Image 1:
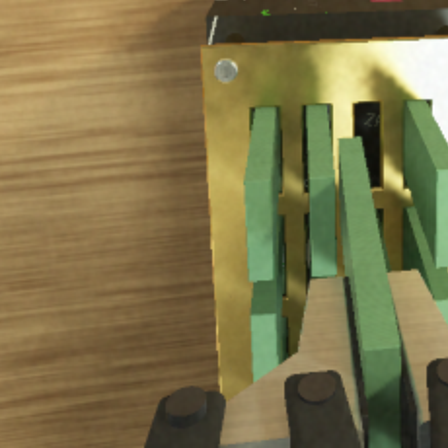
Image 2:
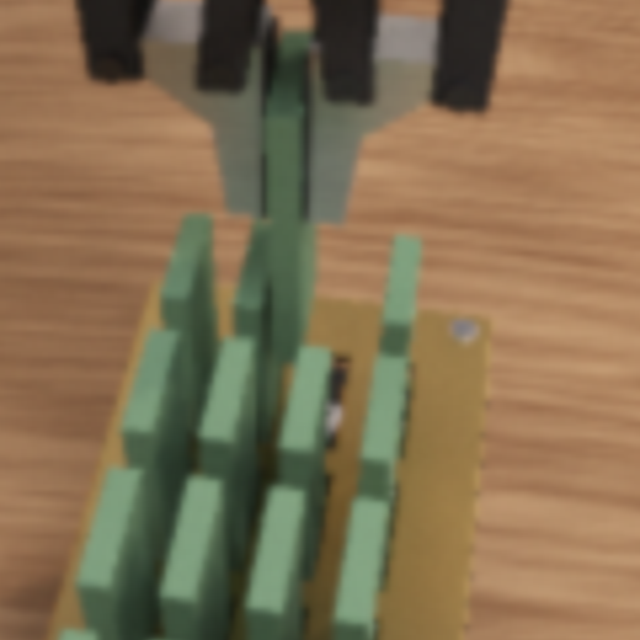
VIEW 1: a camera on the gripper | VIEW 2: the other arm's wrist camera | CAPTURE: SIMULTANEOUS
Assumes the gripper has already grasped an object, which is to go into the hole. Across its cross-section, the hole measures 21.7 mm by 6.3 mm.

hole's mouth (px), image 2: (325, 399)
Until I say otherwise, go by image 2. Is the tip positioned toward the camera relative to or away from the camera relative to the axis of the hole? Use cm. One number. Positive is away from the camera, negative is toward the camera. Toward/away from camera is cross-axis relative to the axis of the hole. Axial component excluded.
0.20
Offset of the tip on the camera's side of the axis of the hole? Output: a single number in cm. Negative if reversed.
-0.20
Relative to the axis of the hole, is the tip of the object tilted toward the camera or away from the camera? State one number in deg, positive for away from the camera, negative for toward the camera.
3.5
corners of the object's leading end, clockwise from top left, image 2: (289, 275), (316, 277), (301, 368), (273, 365)
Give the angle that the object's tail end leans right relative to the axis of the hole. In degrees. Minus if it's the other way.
-0.7
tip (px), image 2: (295, 320)
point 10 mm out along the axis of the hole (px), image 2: (326, 362)
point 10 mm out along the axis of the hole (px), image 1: (372, 166)
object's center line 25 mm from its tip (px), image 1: (361, 260)
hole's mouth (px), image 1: (367, 147)
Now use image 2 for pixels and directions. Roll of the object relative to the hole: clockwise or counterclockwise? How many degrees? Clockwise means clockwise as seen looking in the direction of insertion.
1.0° counterclockwise
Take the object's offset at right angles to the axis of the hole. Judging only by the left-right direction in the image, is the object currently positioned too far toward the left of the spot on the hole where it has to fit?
Yes
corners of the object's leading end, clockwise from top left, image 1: (337, 137), (360, 136), (362, 222), (340, 224)
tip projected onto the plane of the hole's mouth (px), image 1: (343, 143)
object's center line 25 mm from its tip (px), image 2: (294, 218)
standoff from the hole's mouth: 1.84 cm
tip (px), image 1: (350, 181)
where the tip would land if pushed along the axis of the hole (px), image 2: (295, 390)
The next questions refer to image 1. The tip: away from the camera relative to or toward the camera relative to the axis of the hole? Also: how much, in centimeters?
0.23 cm toward
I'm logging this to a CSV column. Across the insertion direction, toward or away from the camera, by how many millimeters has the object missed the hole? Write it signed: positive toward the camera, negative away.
2.3
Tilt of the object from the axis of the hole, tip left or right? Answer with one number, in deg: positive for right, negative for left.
0.9
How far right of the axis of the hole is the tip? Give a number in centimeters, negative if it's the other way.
-0.53
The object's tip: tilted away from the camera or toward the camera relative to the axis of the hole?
toward
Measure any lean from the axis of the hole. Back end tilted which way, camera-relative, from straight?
Away from the camera.
